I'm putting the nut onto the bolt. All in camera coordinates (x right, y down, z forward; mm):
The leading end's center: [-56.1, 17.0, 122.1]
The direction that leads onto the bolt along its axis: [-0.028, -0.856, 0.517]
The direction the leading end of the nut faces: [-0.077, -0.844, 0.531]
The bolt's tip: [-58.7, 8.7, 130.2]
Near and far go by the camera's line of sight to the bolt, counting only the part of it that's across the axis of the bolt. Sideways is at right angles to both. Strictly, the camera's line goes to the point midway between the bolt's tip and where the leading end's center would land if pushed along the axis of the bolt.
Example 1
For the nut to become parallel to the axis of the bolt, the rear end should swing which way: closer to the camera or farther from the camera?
Farther
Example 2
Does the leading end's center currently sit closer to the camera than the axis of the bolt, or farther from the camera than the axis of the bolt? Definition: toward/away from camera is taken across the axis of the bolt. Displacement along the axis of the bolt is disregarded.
Closer
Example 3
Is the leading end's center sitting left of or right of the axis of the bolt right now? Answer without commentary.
Right
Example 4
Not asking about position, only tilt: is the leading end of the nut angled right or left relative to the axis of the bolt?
Left
